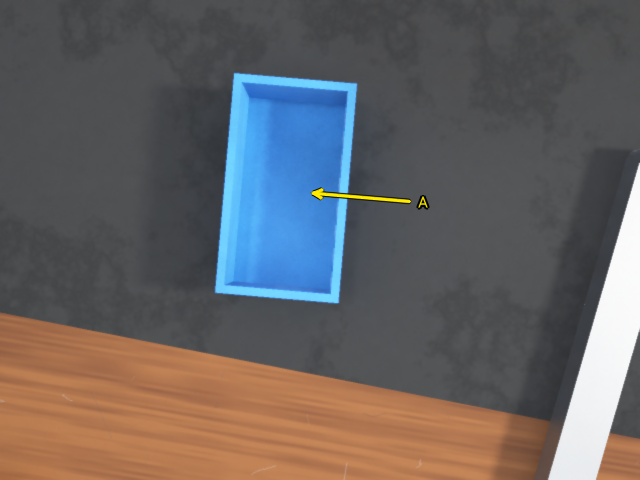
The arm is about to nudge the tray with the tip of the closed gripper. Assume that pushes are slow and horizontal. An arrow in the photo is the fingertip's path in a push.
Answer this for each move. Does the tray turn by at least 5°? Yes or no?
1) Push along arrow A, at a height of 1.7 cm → No
